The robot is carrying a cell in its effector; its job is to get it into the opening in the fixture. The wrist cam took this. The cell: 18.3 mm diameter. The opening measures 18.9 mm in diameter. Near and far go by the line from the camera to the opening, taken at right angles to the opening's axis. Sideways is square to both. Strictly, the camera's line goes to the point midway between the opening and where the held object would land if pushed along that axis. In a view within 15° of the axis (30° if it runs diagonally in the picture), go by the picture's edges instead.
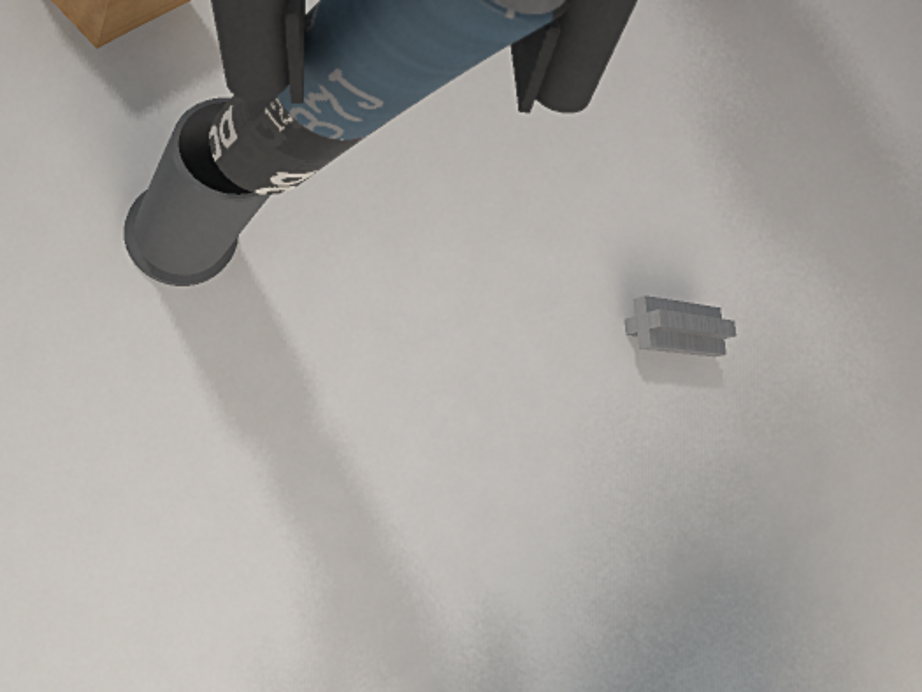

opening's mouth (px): (232,147)
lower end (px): (263,144)
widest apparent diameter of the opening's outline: 108 px
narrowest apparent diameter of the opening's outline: 90 px
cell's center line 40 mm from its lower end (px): (383,39)
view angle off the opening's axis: 31°
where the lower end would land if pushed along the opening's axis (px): (247,166)
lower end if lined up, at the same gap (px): (247,124)
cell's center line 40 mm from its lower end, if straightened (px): (361,14)
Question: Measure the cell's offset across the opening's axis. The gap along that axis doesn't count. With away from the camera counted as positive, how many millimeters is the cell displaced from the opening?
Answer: -2 mm
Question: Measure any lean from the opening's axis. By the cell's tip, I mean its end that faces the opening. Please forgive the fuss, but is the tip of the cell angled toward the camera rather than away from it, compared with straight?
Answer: No
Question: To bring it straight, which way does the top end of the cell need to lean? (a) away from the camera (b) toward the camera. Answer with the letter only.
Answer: a
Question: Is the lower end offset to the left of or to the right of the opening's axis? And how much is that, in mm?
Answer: right, 4 mm
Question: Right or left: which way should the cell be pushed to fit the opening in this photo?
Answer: It should be pushed to the left.
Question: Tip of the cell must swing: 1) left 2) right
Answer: 2
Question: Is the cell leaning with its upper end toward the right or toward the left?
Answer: Its upper end is leaning toward the right.
